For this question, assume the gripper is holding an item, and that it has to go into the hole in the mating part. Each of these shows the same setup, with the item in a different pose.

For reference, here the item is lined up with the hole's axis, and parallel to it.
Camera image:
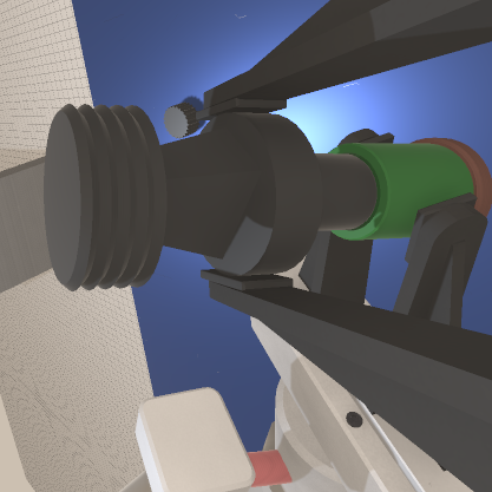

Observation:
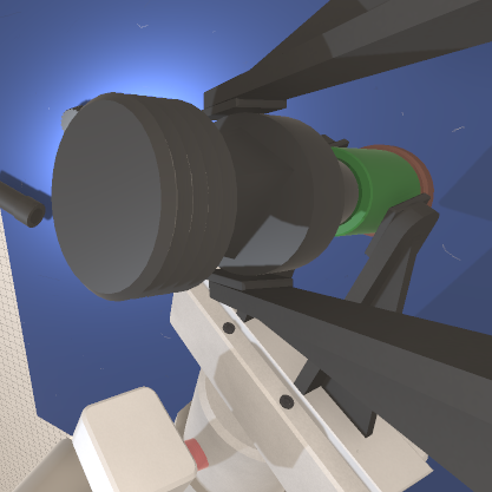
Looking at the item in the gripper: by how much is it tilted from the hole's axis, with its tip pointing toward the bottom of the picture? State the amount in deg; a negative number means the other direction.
0

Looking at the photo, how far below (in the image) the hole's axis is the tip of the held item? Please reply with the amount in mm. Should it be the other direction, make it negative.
0.1

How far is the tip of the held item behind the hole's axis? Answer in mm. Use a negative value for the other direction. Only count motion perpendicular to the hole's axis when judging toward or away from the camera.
0.0

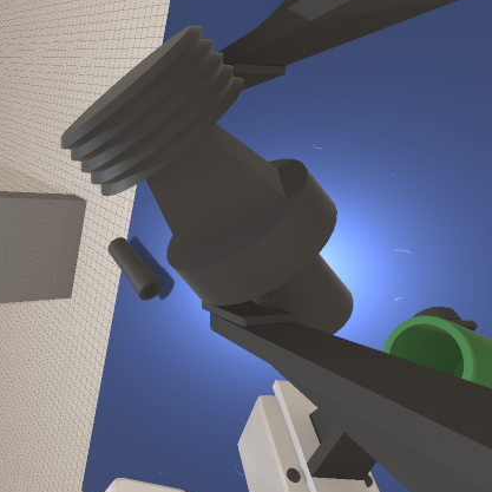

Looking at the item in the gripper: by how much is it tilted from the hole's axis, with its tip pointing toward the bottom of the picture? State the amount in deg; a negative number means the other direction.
26

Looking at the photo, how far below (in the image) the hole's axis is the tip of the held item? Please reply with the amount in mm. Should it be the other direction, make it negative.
-1.2

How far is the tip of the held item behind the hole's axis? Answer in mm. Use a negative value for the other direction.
1.5

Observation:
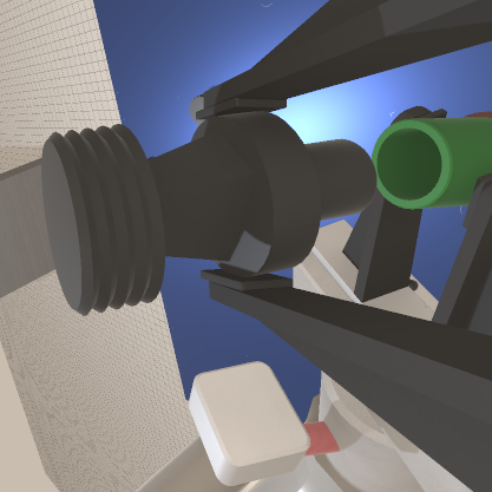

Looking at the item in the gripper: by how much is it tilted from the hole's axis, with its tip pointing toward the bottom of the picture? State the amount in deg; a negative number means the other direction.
-6

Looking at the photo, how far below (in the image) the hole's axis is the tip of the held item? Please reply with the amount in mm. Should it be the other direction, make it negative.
2.4

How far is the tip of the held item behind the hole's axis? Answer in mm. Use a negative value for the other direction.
-5.1

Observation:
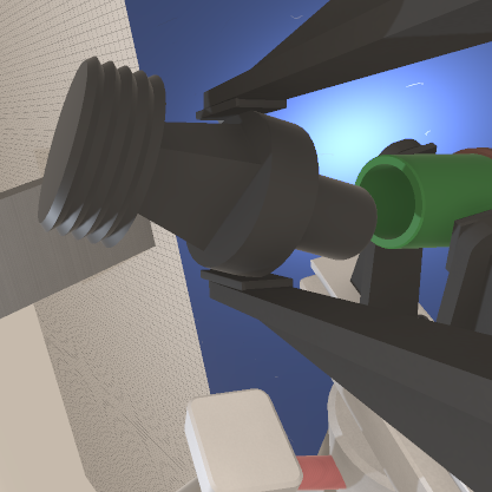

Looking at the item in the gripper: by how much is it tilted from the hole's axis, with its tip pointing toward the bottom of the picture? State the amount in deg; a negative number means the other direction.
16

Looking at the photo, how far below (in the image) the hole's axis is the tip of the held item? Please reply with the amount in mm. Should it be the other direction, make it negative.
5.1

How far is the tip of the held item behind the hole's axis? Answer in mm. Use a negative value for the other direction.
-4.1

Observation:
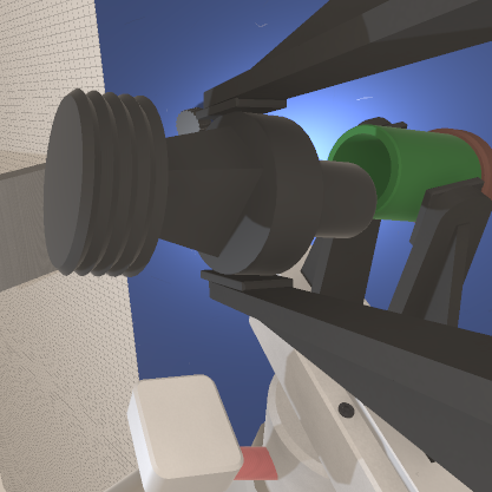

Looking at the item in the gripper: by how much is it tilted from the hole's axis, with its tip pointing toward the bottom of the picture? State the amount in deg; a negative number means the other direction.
-1

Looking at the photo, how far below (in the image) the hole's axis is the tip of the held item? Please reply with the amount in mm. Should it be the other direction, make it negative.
7.7

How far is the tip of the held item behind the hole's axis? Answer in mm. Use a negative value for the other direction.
-3.3
